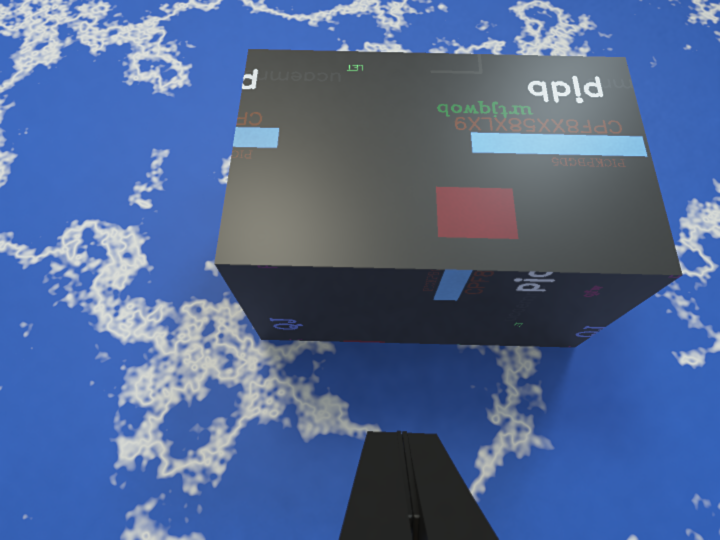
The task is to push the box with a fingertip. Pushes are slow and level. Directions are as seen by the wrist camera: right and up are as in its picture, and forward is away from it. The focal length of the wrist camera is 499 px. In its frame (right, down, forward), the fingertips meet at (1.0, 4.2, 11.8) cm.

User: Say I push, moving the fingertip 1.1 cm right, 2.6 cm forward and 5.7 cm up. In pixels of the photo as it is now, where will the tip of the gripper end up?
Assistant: (430, 218)

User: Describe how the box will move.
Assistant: It slides along with almost no turn.
